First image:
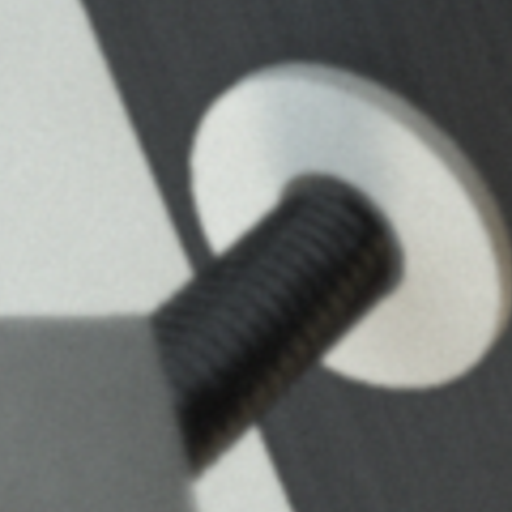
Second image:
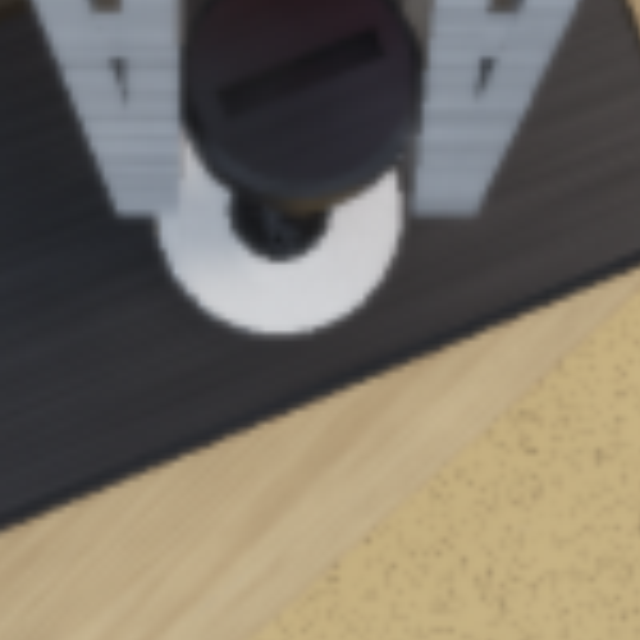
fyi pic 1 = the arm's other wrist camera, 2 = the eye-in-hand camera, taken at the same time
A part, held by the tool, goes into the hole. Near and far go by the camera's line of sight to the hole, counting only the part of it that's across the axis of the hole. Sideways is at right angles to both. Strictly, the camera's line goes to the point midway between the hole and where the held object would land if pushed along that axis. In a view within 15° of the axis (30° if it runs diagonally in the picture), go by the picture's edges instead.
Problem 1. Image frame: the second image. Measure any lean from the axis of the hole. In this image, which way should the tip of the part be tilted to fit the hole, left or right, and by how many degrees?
Left, 7.9 degrees

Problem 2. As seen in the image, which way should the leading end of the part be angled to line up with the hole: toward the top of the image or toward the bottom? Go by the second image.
top
